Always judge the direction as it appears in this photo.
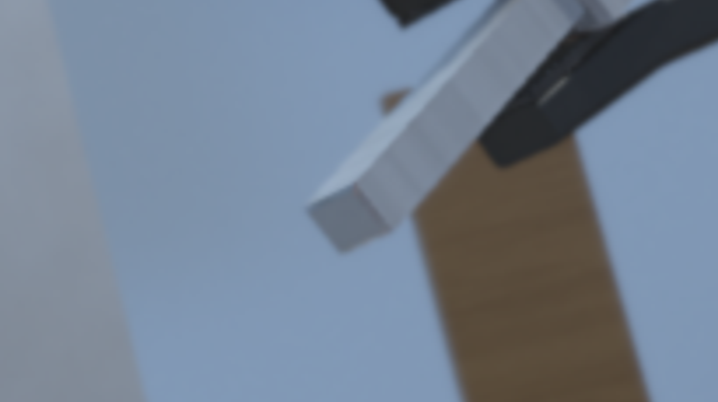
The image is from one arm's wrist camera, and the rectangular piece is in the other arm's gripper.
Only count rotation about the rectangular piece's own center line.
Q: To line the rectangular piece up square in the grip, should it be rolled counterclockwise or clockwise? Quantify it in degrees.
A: 0°
